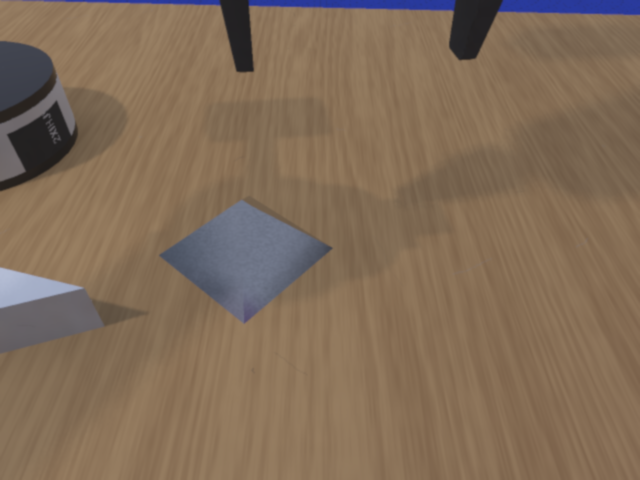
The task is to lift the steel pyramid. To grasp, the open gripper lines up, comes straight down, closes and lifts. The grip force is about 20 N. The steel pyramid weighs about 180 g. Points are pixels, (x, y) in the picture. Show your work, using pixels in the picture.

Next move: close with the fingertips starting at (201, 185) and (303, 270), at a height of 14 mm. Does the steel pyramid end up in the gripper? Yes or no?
Way in: clear.
The fingers overlap it by 10 mm from their tips.
They meet a corner or a slope.
That's too steep for friction to hold.
Answer: No
